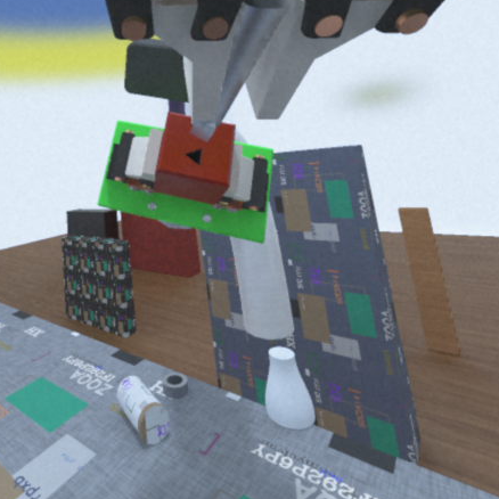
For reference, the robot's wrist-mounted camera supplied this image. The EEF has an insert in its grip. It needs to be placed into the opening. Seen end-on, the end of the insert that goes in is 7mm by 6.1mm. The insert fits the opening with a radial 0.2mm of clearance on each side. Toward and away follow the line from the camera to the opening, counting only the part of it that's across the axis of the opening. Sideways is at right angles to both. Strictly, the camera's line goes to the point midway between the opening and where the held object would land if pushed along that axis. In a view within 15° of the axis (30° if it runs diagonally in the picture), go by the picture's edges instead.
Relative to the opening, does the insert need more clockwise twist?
Yes.
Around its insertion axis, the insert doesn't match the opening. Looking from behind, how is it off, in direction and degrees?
Counter-clockwise by 13°
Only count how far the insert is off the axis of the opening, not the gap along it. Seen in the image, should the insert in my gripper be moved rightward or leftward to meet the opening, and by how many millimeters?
Rightward, 1.2 mm
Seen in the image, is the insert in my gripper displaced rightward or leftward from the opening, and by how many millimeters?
Leftward, 1.2 mm
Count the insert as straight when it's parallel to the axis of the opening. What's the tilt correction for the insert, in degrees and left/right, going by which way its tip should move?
3° right
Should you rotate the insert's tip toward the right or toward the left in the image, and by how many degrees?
Toward the right, 3°
